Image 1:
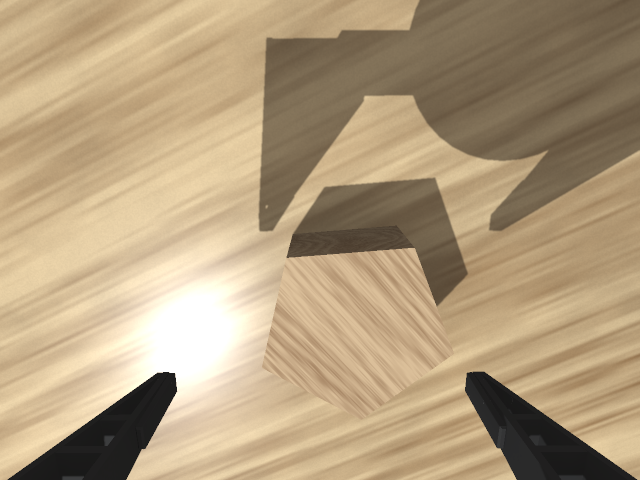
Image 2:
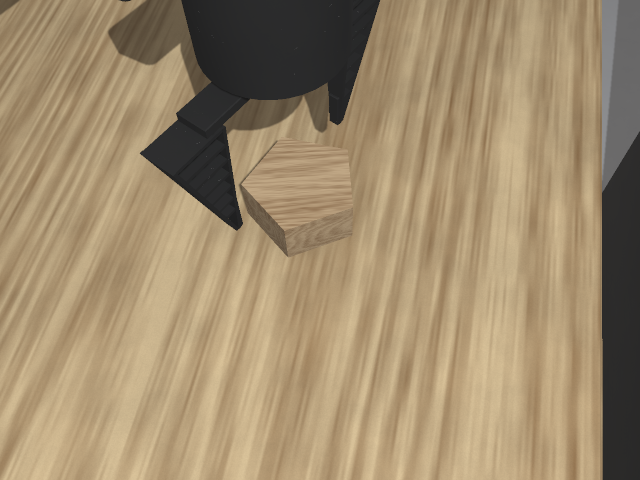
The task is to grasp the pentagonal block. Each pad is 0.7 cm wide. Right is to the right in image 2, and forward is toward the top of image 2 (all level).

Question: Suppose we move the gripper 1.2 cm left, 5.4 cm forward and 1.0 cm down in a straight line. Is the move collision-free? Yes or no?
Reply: Yes
